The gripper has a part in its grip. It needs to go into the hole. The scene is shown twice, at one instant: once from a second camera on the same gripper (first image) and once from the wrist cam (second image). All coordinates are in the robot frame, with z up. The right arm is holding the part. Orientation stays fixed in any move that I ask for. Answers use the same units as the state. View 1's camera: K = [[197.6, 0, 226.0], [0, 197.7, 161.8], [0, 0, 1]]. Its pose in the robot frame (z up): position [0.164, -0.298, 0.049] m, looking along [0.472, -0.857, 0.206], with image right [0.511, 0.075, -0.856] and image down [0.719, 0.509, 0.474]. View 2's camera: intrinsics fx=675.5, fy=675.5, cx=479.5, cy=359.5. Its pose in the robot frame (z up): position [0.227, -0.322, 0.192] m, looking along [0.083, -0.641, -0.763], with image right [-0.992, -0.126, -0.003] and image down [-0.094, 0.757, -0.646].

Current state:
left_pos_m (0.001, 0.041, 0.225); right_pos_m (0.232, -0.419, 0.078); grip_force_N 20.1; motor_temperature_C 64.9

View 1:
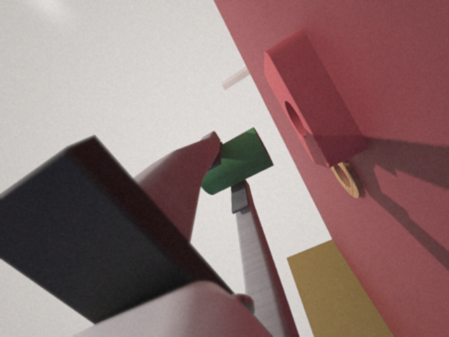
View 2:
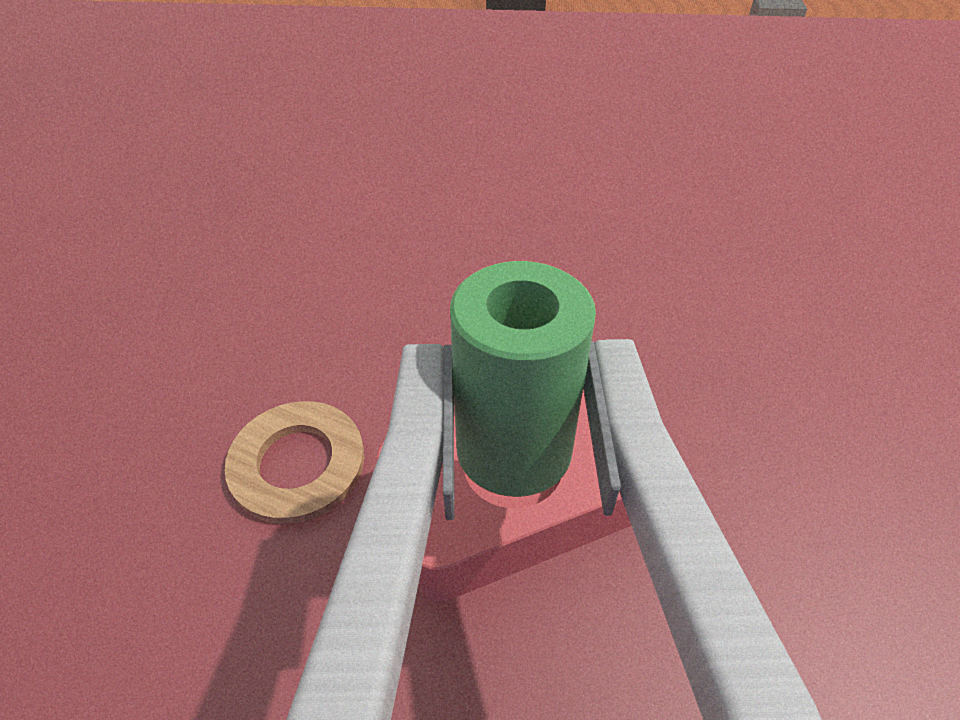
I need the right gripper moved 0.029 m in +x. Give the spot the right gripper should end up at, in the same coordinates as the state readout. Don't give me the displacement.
(0.261, -0.419, 0.078)
